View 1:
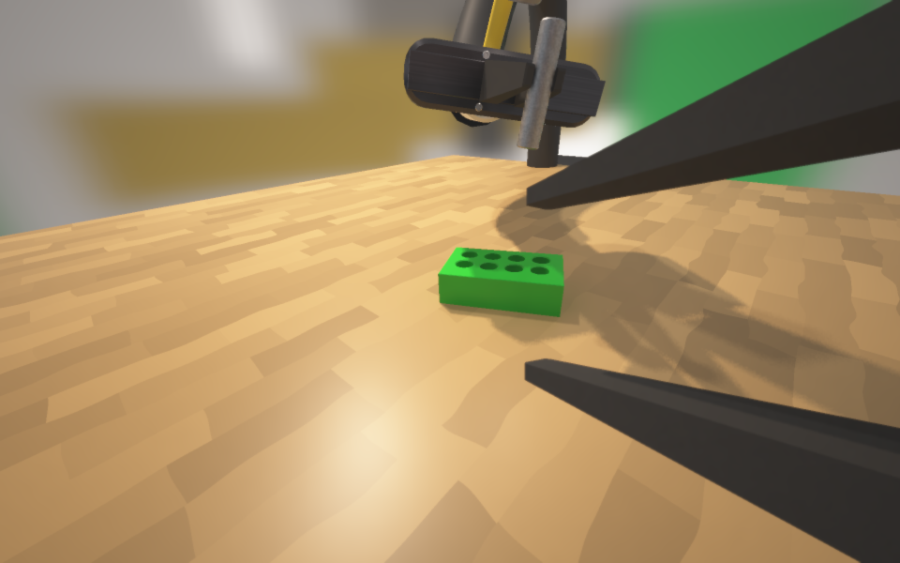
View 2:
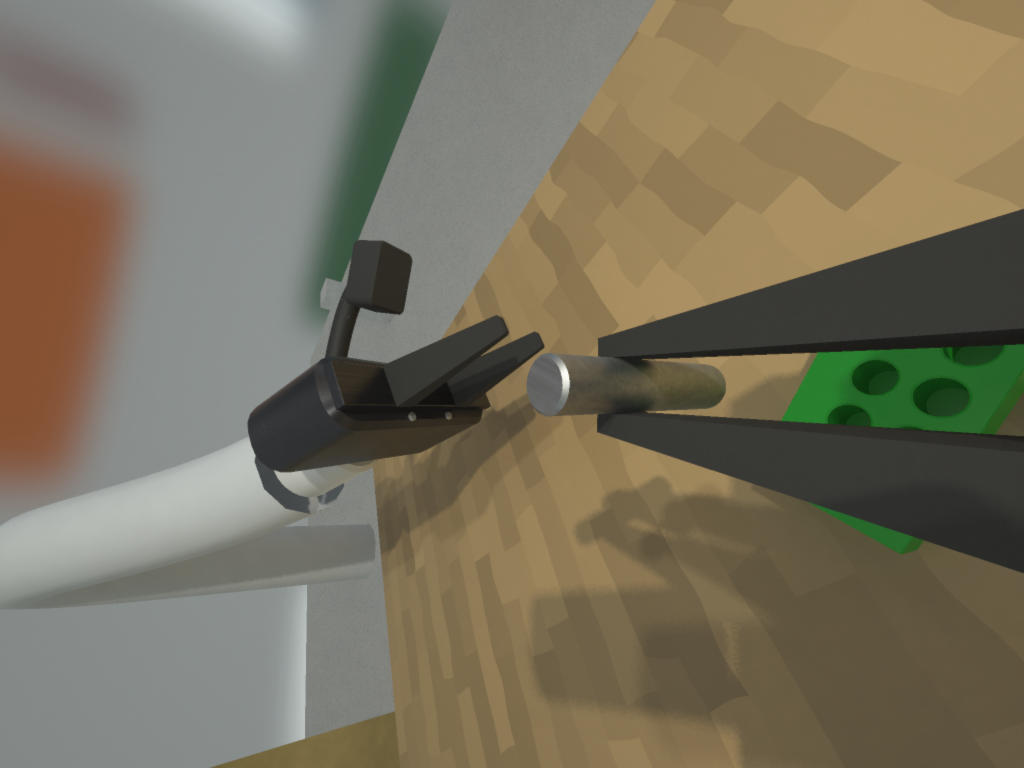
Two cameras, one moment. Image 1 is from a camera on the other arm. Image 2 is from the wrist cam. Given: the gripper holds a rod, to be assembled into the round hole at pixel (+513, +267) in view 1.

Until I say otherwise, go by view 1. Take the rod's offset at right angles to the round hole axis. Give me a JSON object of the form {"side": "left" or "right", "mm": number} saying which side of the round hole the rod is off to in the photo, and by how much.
{"side": "right", "mm": 3.2}
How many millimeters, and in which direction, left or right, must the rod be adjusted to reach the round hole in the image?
3.2 mm, left
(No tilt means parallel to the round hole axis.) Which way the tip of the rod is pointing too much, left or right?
It points too much to the left.
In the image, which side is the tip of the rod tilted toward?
Left
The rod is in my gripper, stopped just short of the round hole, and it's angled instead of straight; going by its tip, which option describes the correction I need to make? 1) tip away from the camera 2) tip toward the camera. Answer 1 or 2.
1
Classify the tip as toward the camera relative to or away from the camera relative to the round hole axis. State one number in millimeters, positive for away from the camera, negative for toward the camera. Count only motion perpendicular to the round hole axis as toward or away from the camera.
-9.8
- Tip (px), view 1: [527, 148]
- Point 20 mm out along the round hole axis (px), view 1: [515, 239]
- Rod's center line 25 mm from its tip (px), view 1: [537, 96]
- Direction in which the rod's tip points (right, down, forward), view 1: [-0.12, 0.89, 0.44]
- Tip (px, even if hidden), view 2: [705, 386]
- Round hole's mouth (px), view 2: [847, 421]
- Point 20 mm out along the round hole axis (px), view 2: [827, 414]
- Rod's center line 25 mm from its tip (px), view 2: [647, 385]
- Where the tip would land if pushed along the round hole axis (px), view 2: [812, 419]
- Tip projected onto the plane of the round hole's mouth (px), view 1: [518, 274]
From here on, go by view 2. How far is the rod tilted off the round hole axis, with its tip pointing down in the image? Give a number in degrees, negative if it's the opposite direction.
-8
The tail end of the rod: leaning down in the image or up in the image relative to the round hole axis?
Down
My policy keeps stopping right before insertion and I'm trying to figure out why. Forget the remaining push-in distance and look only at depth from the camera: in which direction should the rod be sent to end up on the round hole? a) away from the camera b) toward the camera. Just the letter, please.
b
